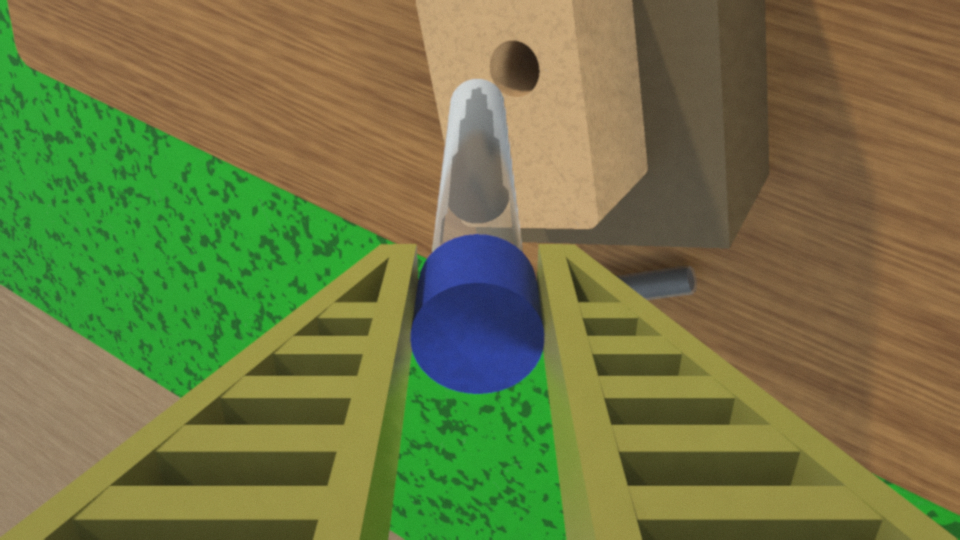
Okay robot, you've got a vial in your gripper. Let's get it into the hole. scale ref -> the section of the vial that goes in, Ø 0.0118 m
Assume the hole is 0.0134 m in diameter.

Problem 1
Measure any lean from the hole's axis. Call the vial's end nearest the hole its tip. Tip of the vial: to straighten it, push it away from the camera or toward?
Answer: Toward

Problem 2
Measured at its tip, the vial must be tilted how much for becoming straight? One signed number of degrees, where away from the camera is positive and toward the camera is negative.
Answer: -25.8°

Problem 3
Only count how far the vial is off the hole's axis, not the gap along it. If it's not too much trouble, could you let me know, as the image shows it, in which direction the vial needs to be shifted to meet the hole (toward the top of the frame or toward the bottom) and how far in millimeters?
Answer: Toward the top of the frame, 4 mm

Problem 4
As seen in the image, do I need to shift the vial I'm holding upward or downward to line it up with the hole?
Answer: upward

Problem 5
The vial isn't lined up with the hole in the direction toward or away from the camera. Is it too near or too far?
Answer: Too near

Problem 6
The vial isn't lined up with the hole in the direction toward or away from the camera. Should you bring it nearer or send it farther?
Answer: Farther

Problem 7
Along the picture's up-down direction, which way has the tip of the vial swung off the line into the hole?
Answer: Upward
